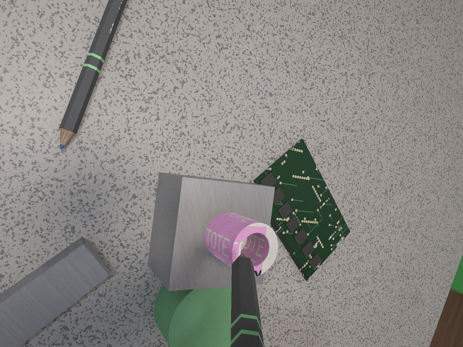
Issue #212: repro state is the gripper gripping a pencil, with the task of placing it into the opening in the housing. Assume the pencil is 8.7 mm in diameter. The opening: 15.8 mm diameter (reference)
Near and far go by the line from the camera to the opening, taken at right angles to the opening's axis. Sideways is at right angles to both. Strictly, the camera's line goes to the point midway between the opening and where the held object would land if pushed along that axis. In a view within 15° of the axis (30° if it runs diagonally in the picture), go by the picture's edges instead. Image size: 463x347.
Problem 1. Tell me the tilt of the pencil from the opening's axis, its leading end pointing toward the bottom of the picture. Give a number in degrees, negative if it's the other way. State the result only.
-20
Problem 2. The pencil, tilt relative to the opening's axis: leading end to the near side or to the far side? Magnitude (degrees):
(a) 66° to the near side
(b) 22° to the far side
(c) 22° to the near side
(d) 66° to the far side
b
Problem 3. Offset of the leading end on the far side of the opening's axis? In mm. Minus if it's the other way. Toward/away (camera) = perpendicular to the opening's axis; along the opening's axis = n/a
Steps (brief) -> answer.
Leading end at (242, 254), opening at (255, 249)
Gap along the axis ≈ 10.1 mm
Pushed straight in, it lands at (230, 247)
Its miss has a component of 23.6 px to the near side
Scale that way ≈ 1.8 px/mm
Offset = 23.6 / 1.8 = 13.1 mm
Final answer: -13.1
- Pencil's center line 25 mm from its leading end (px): (243, 285)
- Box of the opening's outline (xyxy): [241, 233, 269, 266]
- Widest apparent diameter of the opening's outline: 34 px
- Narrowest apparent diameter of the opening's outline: 27 px
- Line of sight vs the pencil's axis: 25°
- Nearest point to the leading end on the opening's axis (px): (268, 255)
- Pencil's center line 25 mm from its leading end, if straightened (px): (278, 274)
